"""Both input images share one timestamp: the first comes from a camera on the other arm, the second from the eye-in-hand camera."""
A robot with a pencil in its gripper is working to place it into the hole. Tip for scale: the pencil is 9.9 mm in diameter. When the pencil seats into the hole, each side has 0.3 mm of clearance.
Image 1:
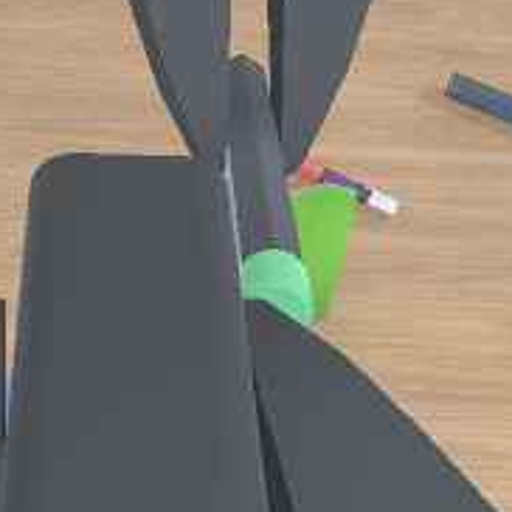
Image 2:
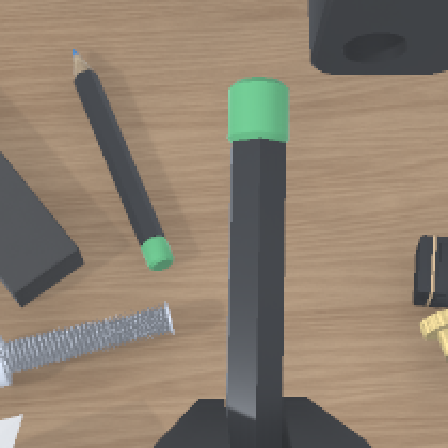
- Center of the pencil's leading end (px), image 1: (276, 314)
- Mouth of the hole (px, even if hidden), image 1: (145, 285)
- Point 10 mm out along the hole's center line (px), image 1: (144, 240)
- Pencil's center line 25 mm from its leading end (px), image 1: (263, 228)
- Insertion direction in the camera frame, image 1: [-0.06, 0.55, -0.84]
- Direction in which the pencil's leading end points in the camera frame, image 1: [-0.09, 0.44, -0.90]
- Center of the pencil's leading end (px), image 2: (259, 84)
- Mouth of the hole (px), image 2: (375, 48)
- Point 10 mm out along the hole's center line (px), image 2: (378, 107)
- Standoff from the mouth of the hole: 0.0032 m
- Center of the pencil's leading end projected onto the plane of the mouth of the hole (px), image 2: (258, 66)
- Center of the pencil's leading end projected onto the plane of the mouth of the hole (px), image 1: (278, 329)
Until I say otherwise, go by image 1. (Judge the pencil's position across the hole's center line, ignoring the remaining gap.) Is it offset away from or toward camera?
Away
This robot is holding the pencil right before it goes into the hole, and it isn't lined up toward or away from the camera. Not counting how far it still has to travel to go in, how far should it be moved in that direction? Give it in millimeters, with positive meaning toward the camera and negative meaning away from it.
+9.0 mm
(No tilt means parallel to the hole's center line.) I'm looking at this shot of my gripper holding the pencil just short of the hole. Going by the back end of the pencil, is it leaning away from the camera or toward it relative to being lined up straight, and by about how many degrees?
Away from the camera, 7°
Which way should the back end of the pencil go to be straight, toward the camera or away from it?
Toward the camera, by 7°.
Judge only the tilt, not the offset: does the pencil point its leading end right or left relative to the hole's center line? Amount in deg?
0°
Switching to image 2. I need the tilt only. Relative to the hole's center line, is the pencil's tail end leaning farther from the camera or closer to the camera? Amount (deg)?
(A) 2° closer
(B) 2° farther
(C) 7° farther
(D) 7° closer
C
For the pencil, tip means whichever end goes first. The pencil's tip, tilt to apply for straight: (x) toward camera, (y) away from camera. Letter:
y
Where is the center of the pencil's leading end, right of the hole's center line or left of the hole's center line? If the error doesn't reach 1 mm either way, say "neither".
Left
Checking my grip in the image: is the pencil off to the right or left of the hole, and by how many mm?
Left, 18.6 mm
